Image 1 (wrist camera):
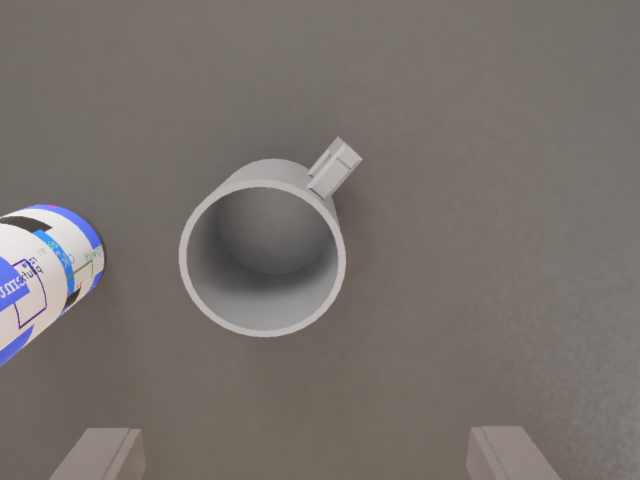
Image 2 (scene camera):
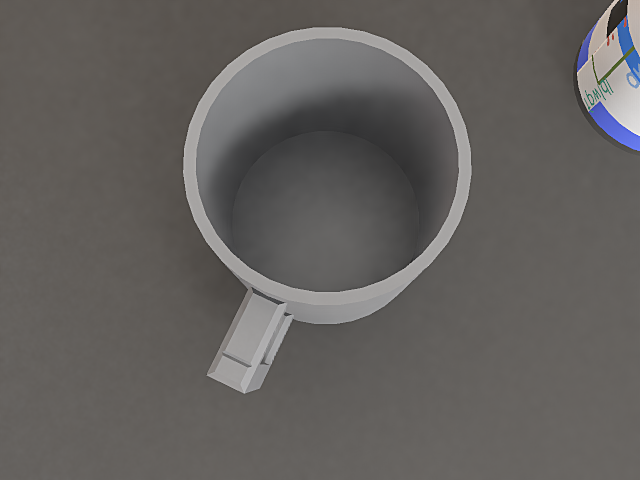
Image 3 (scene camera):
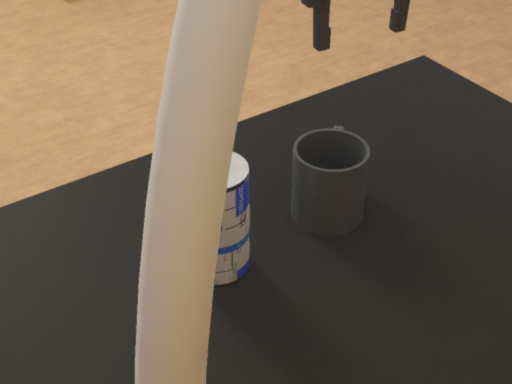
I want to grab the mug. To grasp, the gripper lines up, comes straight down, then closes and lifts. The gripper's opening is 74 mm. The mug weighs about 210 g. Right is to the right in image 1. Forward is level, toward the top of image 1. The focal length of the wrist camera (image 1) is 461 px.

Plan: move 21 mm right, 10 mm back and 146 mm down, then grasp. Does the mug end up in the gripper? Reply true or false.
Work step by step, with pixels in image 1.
Open fingertips: [278, 269] and [415, 269]
Their height above the table: 61 mm
Way in: clear.
The fingers overlap it by 24 mm from their tips.
Width at the pads: 6 mm
Once gripped, the pads press on it head-on.
Weight: about 210 g
Center of mass: [277, 227], 36 mm horizontally from the middle of where it's gripped
The pads can hold that.
Answer: true

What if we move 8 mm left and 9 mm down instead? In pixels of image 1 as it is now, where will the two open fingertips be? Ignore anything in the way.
[123, 422] and [423, 421]

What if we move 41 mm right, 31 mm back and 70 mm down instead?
[319, 384] and [505, 384]

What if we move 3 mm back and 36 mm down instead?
[186, 370] and [427, 369]

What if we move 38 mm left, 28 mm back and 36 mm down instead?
[71, 441] and [304, 440]

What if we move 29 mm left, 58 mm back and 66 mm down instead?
[142, 452] and [328, 451]
